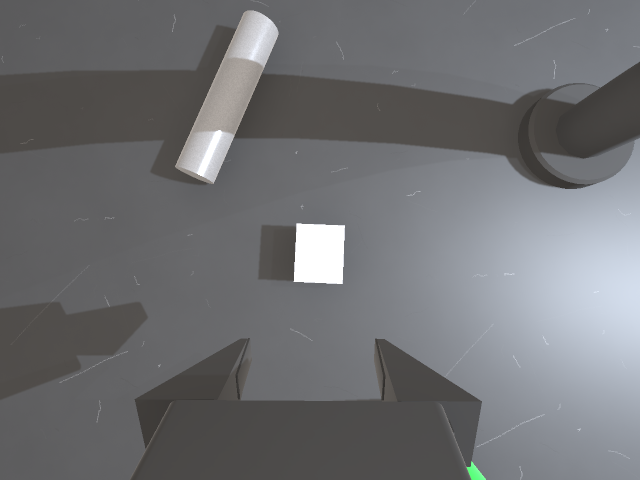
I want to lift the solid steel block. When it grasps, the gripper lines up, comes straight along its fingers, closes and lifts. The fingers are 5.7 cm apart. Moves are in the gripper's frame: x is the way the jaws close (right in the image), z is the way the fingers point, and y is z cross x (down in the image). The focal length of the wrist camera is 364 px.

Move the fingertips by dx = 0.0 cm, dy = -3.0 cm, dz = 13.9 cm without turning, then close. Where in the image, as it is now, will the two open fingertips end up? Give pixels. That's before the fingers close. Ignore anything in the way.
(282, 210) and (353, 210)

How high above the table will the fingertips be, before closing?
3.6 cm

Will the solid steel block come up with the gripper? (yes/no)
no

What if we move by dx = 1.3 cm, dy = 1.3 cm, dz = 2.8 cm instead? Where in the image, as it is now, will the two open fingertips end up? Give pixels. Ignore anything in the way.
(286, 337) and (390, 337)

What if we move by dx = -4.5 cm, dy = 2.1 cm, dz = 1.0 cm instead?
(170, 371) and (281, 372)

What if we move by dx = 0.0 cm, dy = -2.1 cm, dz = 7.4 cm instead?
(271, 250) and (361, 250)

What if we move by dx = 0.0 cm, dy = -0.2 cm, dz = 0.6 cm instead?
(253, 337) and (373, 338)

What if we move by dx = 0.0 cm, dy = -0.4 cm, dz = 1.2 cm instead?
(255, 327) and (371, 327)

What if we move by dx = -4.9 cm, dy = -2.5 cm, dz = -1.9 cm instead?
(113, 326) and (258, 326)

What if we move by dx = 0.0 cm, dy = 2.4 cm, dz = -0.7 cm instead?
(251, 402) and (374, 403)
